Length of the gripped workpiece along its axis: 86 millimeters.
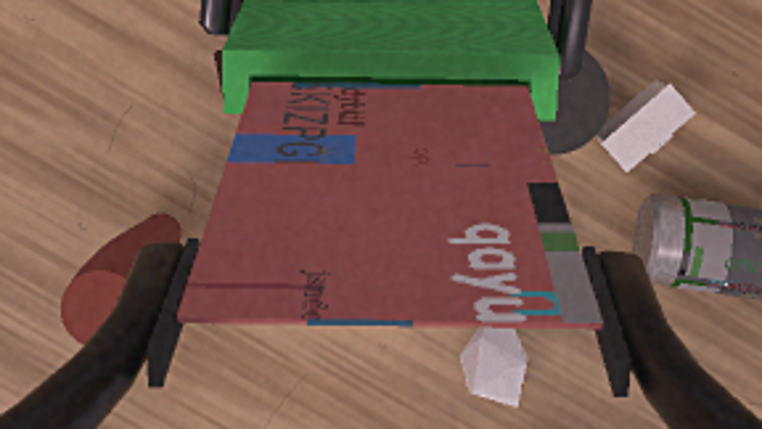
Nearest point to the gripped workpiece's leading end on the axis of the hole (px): (390, 90)
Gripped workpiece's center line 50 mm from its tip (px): (390, 198)

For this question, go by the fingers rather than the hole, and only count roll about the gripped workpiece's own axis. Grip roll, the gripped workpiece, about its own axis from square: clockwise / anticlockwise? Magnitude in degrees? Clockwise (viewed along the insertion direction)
0°
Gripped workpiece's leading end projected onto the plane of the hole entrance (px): (390, 80)
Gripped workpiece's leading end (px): (390, 86)
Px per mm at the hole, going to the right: 5.0
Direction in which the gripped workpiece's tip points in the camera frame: [0.00, -0.29, 0.96]

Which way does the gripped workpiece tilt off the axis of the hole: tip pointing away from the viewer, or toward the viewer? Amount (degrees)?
0°
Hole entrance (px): (390, 85)

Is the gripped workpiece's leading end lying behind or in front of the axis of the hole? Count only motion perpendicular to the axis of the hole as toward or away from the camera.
In front

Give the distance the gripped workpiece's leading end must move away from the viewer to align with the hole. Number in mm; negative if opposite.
1.0
